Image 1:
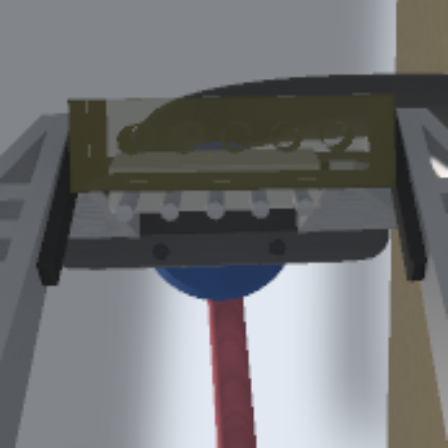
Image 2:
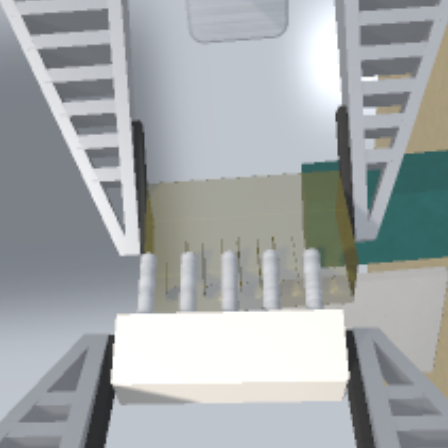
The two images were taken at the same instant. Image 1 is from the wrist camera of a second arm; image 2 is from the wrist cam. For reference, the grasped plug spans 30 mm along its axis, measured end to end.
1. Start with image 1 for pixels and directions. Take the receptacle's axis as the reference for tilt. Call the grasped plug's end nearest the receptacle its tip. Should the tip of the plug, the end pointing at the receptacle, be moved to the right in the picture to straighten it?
No
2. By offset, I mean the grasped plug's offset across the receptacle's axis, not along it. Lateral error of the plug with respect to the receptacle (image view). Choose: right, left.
Left
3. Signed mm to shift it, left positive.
-4.0 mm
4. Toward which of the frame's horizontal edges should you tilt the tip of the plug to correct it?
Toward the top edge
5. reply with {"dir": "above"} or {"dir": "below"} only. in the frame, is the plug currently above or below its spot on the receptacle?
{"dir": "below"}
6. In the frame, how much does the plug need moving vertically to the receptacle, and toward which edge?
13.8 mm, toward the top edge
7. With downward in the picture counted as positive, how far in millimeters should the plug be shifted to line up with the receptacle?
-13.8 mm
